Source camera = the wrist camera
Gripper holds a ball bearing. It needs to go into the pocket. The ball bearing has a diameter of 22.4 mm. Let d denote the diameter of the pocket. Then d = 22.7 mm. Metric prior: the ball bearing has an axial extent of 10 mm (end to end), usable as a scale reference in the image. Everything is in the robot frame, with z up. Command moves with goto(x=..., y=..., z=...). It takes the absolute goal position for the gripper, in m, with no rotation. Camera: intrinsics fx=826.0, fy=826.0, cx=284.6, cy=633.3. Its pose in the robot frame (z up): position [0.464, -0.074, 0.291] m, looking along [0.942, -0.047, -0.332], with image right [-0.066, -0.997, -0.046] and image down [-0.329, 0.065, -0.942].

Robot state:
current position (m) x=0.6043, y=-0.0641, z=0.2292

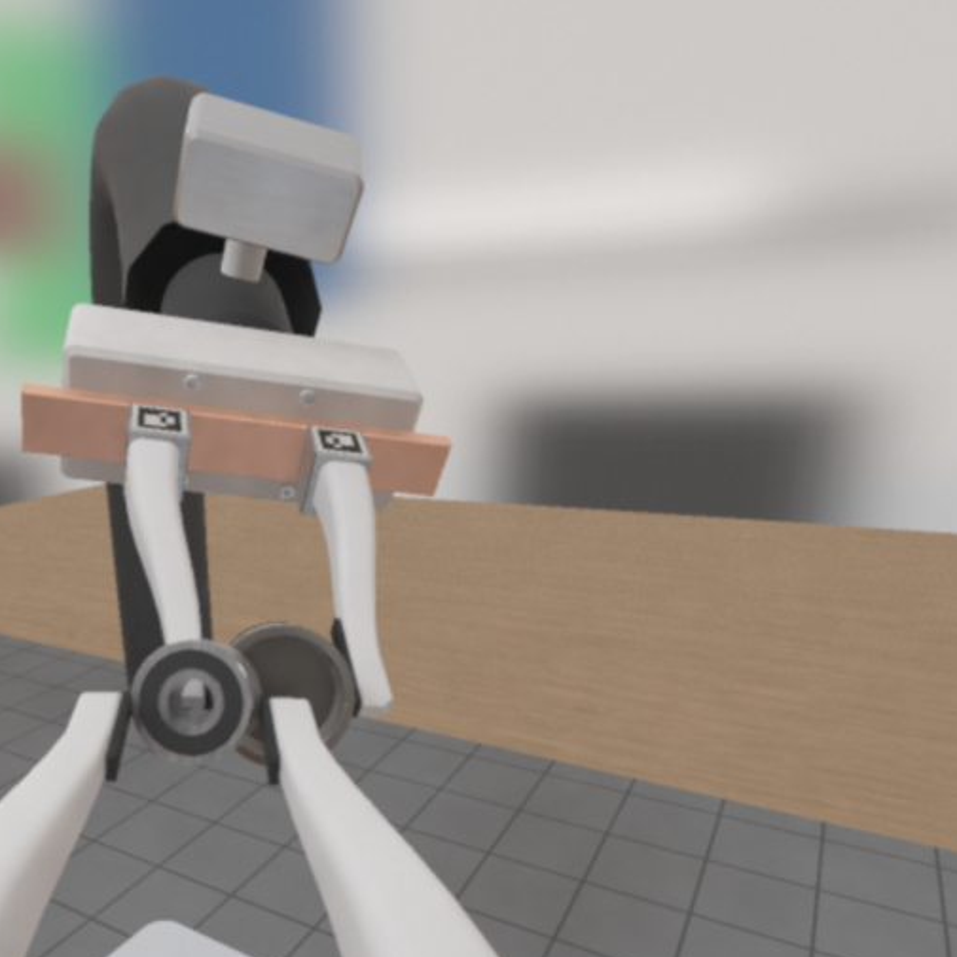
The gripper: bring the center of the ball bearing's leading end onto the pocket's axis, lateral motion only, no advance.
goto(x=0.6040, y=-0.0793, z=0.2282)
